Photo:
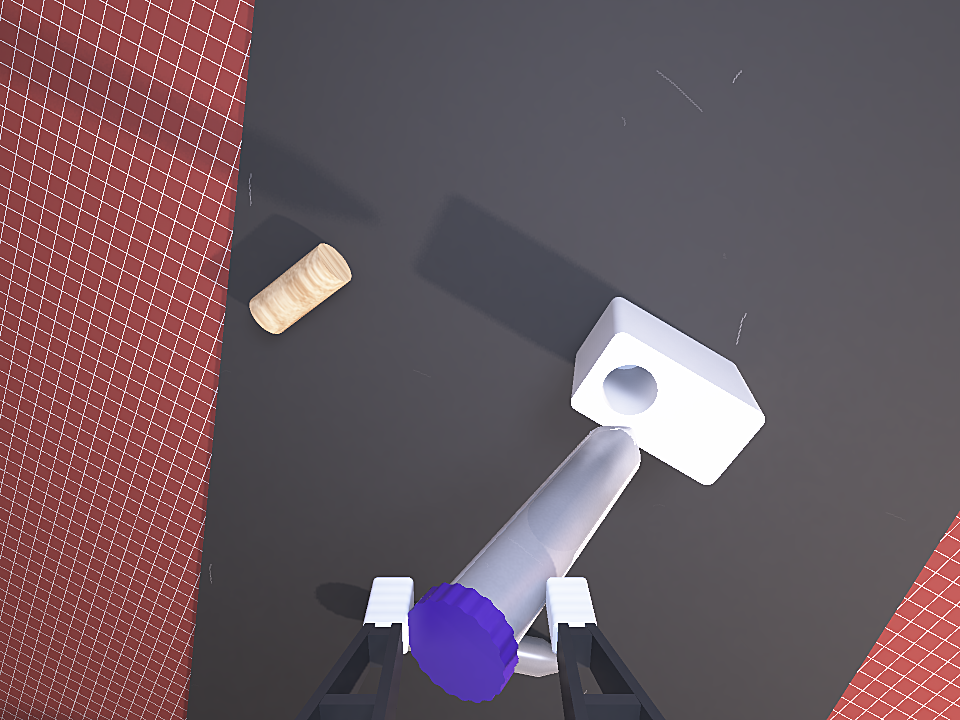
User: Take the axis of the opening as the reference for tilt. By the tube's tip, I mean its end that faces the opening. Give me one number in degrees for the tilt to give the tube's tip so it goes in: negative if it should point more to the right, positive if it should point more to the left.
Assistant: +20°
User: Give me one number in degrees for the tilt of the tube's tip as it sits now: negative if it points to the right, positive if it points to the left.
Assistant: -20°
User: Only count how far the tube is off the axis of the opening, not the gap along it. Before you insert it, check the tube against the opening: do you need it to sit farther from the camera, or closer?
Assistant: Closer
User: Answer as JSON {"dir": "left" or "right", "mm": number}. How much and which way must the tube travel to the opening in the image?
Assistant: {"dir": "right", "mm": 1.9}
